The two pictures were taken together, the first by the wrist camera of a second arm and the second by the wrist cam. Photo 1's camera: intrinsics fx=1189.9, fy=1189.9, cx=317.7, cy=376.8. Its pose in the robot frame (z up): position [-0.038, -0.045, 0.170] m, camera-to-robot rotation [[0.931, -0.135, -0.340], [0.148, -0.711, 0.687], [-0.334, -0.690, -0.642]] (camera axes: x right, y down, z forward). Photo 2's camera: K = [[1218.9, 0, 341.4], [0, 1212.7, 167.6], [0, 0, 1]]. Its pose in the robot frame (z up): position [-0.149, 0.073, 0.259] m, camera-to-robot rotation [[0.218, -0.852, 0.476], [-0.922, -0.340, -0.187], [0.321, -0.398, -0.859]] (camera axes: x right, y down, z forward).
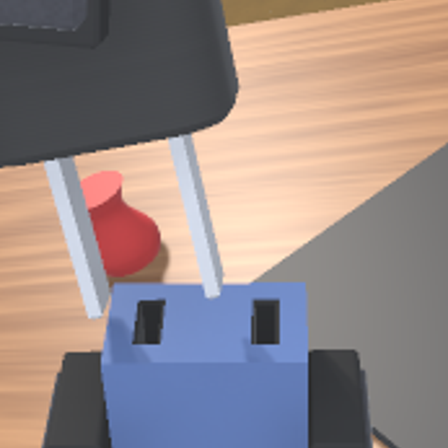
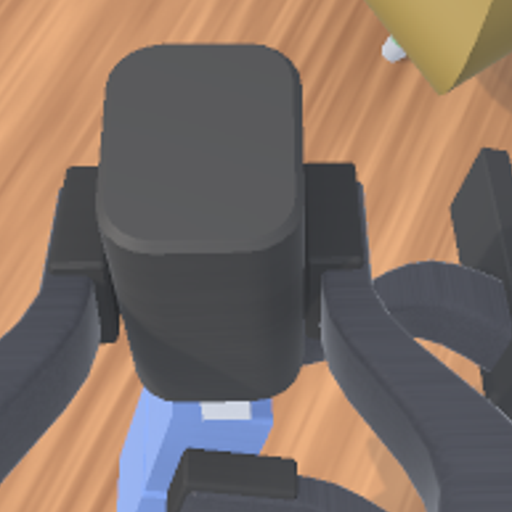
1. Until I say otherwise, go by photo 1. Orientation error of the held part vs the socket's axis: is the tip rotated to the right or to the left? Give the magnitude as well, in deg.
9 deg right

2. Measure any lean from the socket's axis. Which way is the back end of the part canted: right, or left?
It's canted left.

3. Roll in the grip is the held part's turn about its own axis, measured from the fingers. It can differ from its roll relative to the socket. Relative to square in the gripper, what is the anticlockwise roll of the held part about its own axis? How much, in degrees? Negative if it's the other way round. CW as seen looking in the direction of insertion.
0

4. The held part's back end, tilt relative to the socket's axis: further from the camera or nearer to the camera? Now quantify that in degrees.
17 deg further

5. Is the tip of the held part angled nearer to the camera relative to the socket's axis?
yes

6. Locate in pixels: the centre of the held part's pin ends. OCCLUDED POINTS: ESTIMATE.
(158, 299)

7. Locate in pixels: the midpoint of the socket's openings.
(207, 321)

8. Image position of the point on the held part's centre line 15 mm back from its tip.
(123, 164)

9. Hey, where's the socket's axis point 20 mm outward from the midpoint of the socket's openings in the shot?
(198, 162)

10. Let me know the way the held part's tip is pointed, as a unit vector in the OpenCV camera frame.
[0.18, 0.89, 0.42]

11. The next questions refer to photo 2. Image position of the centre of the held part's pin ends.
(227, 372)

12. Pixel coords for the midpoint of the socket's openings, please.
(223, 354)

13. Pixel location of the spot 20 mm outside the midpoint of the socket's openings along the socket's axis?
(258, 265)

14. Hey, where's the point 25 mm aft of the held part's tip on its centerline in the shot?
(217, 284)

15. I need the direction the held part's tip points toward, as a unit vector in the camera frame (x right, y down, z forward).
[-0.03, 0.56, 0.83]

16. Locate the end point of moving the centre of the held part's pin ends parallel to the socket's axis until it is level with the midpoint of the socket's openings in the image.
(222, 384)

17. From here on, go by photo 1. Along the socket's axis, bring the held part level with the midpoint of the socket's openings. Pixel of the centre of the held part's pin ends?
(160, 321)

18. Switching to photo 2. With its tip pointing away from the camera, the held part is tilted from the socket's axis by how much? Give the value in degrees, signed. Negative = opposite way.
16

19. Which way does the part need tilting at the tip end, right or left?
Left

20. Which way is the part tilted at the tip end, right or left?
Right
